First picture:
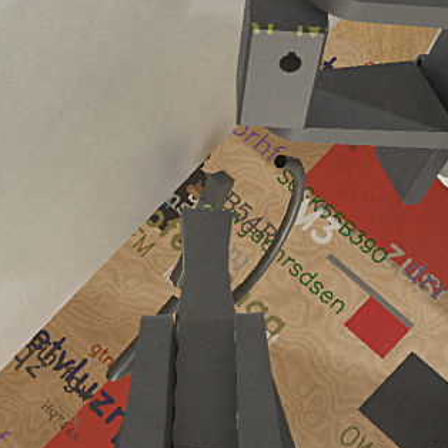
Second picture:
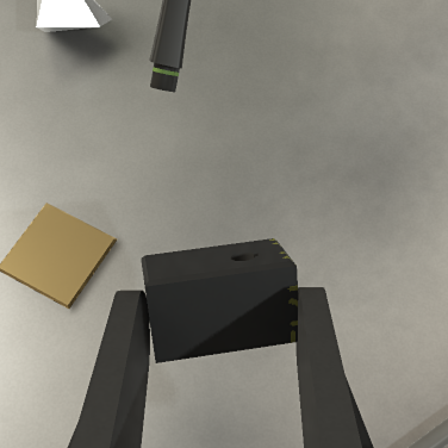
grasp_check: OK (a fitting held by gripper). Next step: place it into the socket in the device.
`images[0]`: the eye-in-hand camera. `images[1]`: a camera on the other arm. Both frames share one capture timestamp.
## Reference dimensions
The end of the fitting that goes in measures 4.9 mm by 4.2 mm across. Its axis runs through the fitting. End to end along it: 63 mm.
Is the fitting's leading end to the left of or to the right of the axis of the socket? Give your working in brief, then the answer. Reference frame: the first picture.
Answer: Tip at (206, 208), socket at (290, 63)
Gap along the axis ≈ 29.9 mm
Pushed straight in, it lands at (208, 98)
Its miss has a component of 82.3 px left
Scale that way ≈ 4.86 px/mm
Offset = 82.3 / 4.86 = 16.9 mm
Answer: Left
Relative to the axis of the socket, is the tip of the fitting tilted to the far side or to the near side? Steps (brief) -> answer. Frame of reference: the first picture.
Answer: If it were straight, the fitting would be seen about 51° from end-on
It's seen about 33° from end-on
Its tail end leans 51 - 33 = 18° to the near side, so its tip points to the far side
Answer: Far side
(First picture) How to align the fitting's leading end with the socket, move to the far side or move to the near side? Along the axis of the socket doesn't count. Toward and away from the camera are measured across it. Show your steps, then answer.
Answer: The first picture: tip at (206, 208), socket at (290, 63)
The second picture: tip at (160, 89), socket at (242, 256)
Let g be the gap along the axis, d the offset away from the first picture's camera, and s the offset to the right in the first picture
s ≈ -16.9 mm
In the first picture it looks 25.3 mm out along the axis: 0.66 g + 0.75 d + 0.06 s = 25.3
In the second picture it looks 32.9 mm out along the axis: 0.94 g - 0.09 d - 0.32 s = 32.9
Solving: g = 30.1 mm, d = 8.6 mm
Answer: Near side
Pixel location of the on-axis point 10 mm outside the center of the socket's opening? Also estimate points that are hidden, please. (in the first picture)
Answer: (292, 98)
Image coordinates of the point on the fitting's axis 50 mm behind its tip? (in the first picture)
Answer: (204, 397)
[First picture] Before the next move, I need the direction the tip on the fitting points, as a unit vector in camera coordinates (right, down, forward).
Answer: [-0.01, -0.65, 0.76]
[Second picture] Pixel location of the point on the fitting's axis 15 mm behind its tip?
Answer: (175, 5)
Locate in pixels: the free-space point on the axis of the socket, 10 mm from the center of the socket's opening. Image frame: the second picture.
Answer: (238, 204)
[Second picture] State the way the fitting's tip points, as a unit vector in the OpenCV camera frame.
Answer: [-0.21, 0.93, 0.31]
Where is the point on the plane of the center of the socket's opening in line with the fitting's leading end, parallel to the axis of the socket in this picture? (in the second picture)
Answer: (178, 239)
